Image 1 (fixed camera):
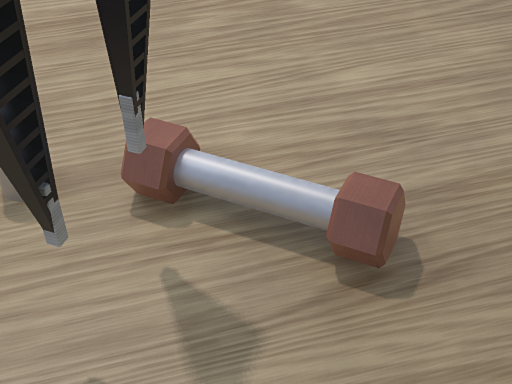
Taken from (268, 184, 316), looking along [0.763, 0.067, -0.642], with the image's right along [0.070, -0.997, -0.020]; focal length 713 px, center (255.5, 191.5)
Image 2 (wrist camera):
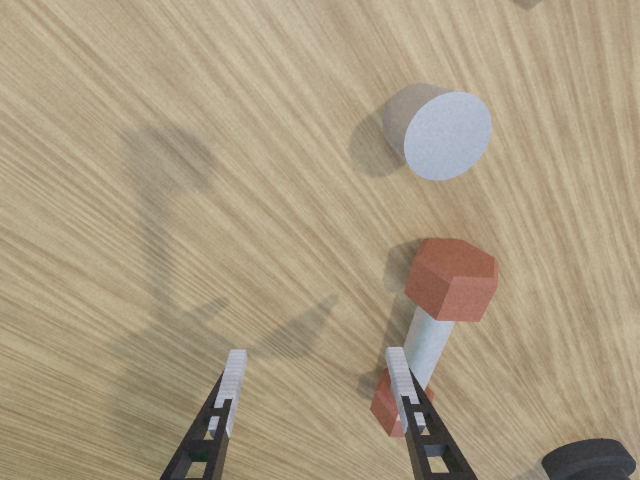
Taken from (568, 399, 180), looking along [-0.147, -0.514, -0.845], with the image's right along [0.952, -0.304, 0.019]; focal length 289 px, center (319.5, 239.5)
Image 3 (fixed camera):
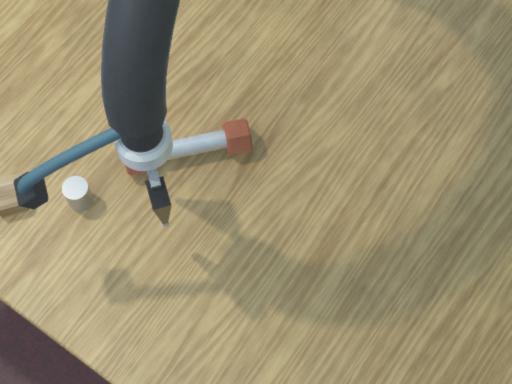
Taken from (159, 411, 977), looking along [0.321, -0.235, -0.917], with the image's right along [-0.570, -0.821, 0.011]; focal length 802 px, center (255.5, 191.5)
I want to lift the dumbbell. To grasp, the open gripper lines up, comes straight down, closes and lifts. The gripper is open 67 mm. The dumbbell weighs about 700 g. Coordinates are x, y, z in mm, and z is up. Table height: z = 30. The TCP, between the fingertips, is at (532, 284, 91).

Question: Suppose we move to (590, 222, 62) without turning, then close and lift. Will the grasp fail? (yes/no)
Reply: yes

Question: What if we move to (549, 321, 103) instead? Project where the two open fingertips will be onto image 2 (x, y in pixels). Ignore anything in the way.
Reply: (239, 310) and (418, 308)

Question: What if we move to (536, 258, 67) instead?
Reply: (280, 341) and (392, 339)
